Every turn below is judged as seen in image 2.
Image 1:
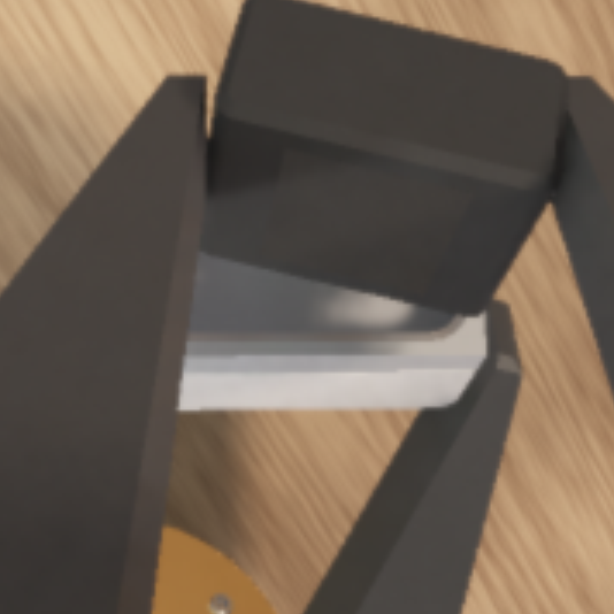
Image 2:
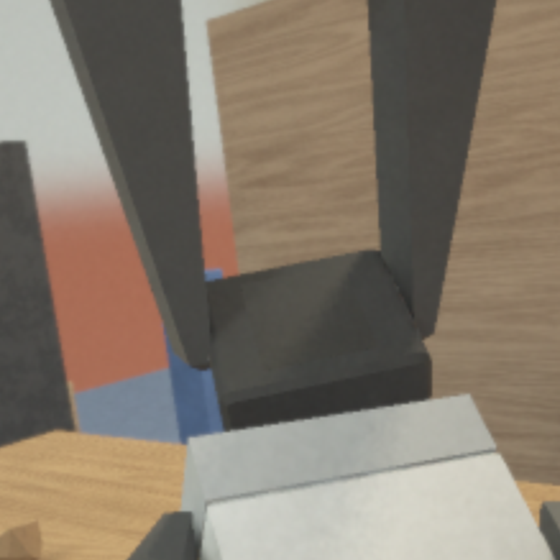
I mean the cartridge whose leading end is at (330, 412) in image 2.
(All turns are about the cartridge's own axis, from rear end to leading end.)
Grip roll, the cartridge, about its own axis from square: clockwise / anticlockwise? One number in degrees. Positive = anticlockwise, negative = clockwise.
+11.4
